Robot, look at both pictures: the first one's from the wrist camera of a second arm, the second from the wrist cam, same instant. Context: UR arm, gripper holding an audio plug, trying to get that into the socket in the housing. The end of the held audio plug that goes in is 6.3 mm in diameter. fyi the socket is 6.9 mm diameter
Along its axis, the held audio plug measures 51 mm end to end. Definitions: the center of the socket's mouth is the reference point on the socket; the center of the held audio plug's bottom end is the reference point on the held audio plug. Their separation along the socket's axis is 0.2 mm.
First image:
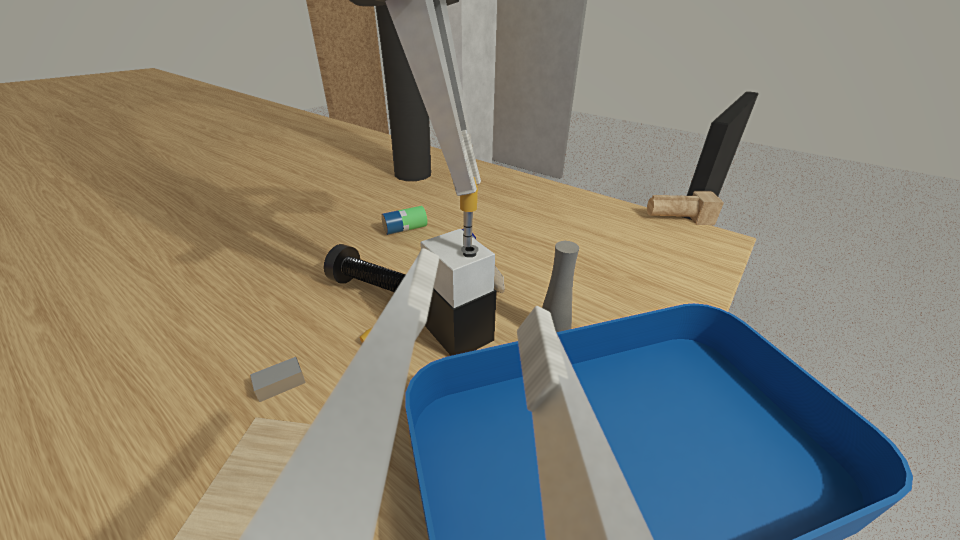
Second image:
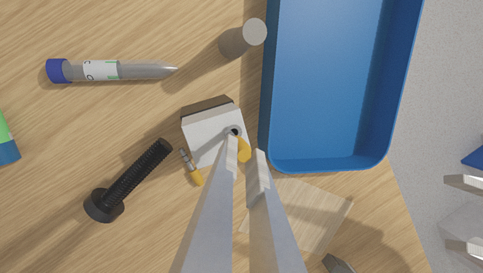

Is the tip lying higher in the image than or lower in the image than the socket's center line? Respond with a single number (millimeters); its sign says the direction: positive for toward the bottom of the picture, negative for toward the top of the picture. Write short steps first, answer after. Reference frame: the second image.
Tip at (228, 133), socket at (233, 132)
Gap along the axis ≈ 0.2 mm
Pushed straight in, it lands at (227, 133)
Its miss has a component of 0.3 px toward the bottom of the picture
Scale that way ≈ 1.28 px/mm
Offset = 0.3 / 1.28 = 0.2 mm
So: 0.2
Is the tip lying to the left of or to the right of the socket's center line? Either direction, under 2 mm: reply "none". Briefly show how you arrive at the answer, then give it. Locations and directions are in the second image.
Tip at (228, 133), socket at (233, 132)
Gap along the axis ≈ 0.2 mm
Pushed straight in, it lands at (227, 133)
Its miss has a component of 6.0 px to the left
Scale that way ≈ 1.31 px/mm
Offset = 6.0 / 1.31 = 4.6 mm
So: Left
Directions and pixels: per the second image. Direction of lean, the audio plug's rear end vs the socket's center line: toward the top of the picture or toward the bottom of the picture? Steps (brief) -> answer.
Tip at (228, 133)
50 mm back along its center line: (243, 155)
If it were straight, that would be at (243, 157)
The difference has a component of 2.5 px toward the top of the picture
At about 1.72 px/mm, that's 2.5 / 1.72 = 1.5 mm
Its rear end leans asin(1.5 / 50) = 2° that way, so its tip points toward the bottom of the picture
So: Up
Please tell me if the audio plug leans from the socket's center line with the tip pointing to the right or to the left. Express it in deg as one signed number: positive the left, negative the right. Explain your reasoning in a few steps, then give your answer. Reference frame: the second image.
Tip at (228, 133)
50 mm back along its center line: (243, 155)
If it were straight, that would be at (243, 157)
The difference has a component of 0.8 px to the right
At about 1.8 px/mm, that's 0.8 / 1.8 = 0.4 mm
Its rear end leans asin(0.4 / 50) = 0° that way
So: 0
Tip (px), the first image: (467, 245)
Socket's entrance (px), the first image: (469, 249)
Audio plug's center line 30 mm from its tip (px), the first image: (468, 208)
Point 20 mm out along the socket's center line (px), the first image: (469, 224)
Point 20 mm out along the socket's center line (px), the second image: (239, 140)
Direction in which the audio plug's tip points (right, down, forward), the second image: [-0.23, -0.25, 0.94]
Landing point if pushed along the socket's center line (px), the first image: (467, 246)
